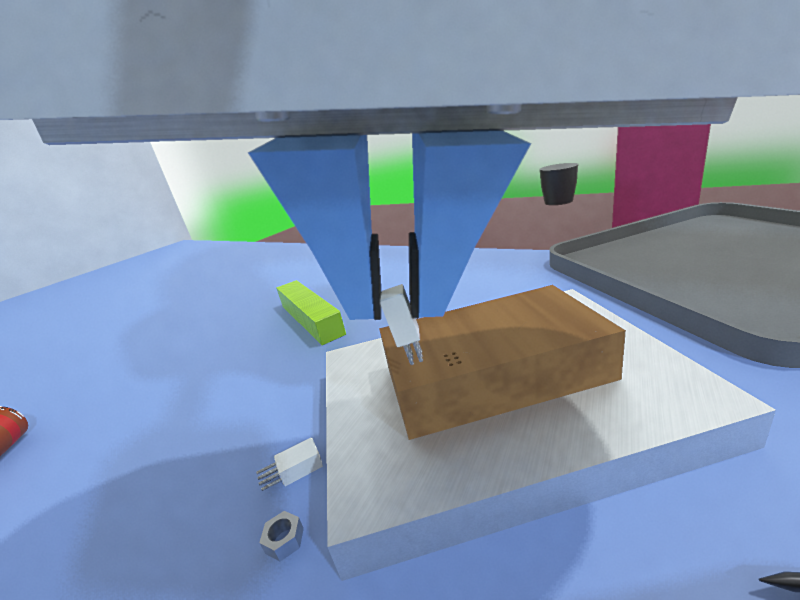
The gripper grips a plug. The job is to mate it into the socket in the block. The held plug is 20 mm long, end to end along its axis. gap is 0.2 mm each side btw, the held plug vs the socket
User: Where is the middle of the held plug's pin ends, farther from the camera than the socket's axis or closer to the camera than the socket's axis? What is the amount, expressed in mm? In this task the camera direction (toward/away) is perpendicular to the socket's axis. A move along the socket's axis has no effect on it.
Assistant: Closer, 9.7 mm
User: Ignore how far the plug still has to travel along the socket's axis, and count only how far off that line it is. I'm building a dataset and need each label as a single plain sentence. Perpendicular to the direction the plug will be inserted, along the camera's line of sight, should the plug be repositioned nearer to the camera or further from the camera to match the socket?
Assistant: It should be repositioned further from the camera.
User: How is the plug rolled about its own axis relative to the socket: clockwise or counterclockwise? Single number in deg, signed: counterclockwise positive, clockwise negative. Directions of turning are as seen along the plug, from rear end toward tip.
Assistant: -10
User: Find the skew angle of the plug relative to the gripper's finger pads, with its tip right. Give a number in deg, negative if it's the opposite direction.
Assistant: +18
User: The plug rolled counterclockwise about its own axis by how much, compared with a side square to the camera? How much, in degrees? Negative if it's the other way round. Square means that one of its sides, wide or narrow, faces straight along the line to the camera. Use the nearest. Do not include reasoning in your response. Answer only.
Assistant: -8
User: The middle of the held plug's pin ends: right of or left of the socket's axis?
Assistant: Left
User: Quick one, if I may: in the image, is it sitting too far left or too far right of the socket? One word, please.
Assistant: left
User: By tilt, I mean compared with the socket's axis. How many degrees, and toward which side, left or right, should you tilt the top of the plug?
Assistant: 9 degrees, right
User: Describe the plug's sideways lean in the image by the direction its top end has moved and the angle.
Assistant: Left, 9°
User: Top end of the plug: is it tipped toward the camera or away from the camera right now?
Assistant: away
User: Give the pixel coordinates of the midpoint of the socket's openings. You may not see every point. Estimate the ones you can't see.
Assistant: (452, 358)
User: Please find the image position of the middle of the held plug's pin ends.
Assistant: (416, 358)
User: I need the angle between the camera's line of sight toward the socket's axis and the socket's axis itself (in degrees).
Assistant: 55°
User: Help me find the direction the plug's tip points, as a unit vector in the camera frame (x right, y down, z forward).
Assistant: [0.33, 0.89, 0.30]
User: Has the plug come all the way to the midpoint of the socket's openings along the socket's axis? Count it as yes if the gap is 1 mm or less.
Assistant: No
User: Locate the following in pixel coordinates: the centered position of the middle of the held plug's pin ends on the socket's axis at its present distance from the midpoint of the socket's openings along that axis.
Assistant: (448, 334)
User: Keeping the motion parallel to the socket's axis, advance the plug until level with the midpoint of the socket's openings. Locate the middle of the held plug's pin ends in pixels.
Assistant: (421, 383)
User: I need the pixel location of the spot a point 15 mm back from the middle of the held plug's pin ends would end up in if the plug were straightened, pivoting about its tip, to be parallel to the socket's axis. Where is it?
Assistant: (407, 309)
